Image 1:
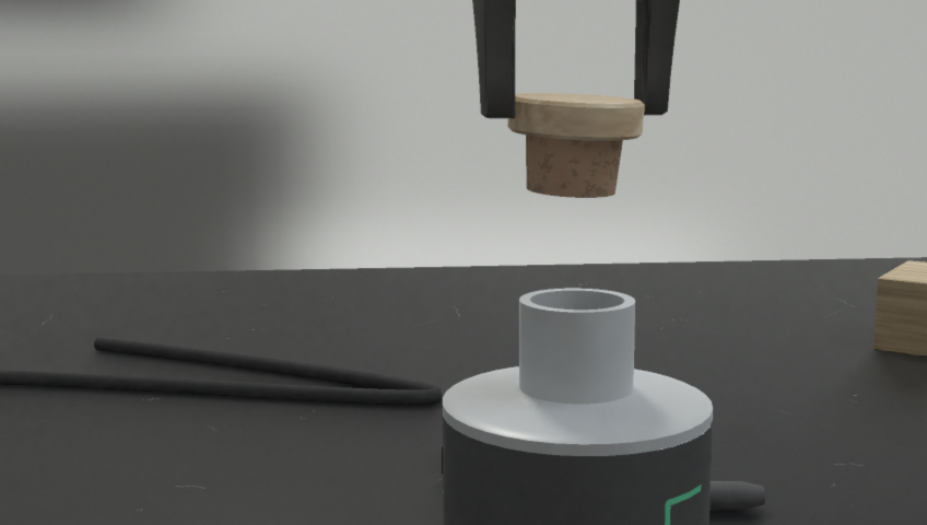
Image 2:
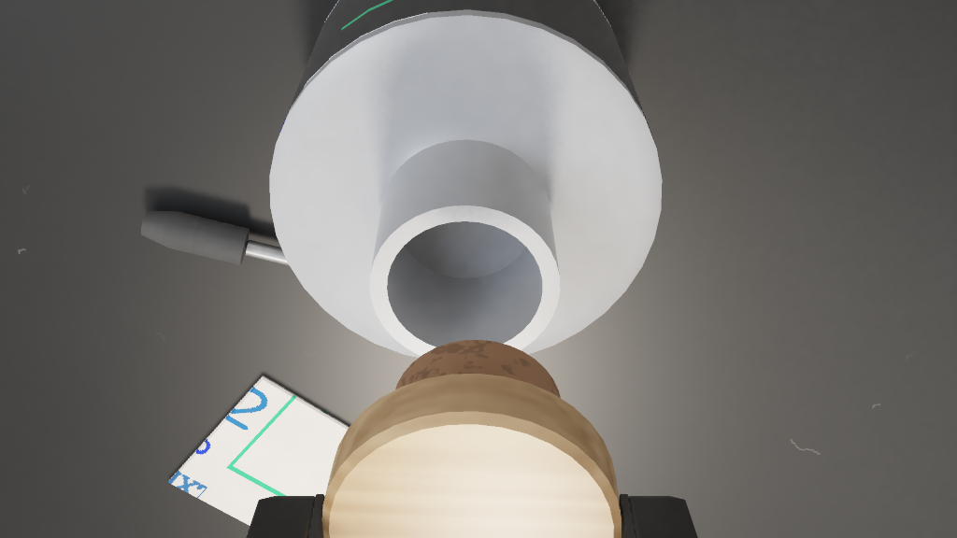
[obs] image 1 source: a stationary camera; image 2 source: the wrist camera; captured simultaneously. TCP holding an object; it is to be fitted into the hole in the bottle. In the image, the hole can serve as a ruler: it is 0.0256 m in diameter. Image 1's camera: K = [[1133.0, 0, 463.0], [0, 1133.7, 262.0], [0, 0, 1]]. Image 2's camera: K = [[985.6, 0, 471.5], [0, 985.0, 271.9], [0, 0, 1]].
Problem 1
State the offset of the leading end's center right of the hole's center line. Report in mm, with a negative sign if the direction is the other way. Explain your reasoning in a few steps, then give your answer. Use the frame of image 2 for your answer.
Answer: Leading end at (477, 410), hole at (464, 289)
Gap along the axis ≈ 29.6 mm
Pushed straight in, it lands at (476, 293)
Its miss has a component of 11.4 px right
Scale that way ≈ 6.09 px/mm
Offset = 11.4 / 6.09 = 1.9 mm
Final answer: 1.9
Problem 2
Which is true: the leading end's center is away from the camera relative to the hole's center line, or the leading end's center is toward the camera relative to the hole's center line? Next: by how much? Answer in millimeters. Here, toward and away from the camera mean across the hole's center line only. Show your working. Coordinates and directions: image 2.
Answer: Image 2: leading end at (477, 410), hole at (464, 289)
Image 1: leading end at (570, 190), hole at (577, 299)
Let g be the gap along the axis, d the offset away from image 2's camera, and s the offset to the right in image 2
s ≈ 1.9 mm
In image 2 it looks 16.9 mm out along the axis: 0.55 g + 0.84 d - 0.01 s = 16.9
In image 1 it looks 29.0 mm out along the axis: 0.98 g + 0.19 d - 0.08 s = 29.0
Solving: g = 29.6 mm, d = 0.8 mm
Final answer: 0.8 mm away
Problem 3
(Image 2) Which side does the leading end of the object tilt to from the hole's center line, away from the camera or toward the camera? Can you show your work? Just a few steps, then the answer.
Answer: If it were straight, the object would be seen about 40° from end-on
It's seen about 37° from end-on
Its tail end leans 40 - 37 = 3° toward the camera, so its leading end points away from the camera
Final answer: away
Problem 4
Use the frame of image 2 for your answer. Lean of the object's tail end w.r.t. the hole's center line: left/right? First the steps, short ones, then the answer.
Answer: Leading end at (477, 410)
20 mm back along its center line: (472, 511)
If it were straight, that would be at (477, 517)
The difference has a component of 5.6 px left
At about 8.22 px/mm, that's 5.6 / 8.22 = 0.7 mm
Its tail end leans asin(0.7 / 20) = 2° that way, so its leading end points right
Final answer: left
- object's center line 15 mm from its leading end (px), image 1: (574, 134)
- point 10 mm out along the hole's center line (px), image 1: (577, 263)
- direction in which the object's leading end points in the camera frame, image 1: [-0.04, 0.98, 0.21]
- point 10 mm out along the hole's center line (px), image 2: (464, 324)
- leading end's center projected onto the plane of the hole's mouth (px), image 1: (569, 299)
